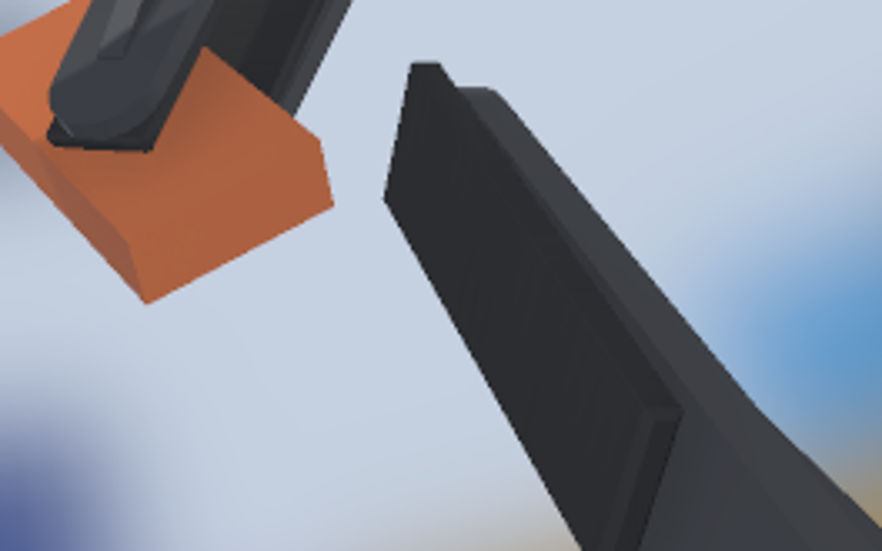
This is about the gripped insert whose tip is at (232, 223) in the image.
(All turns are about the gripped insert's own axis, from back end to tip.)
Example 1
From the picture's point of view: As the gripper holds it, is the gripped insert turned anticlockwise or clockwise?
Clockwise
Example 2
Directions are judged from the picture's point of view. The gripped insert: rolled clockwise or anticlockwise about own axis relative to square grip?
Clockwise
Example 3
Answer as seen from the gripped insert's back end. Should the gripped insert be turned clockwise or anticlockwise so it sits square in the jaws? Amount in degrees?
15.5° clockwise
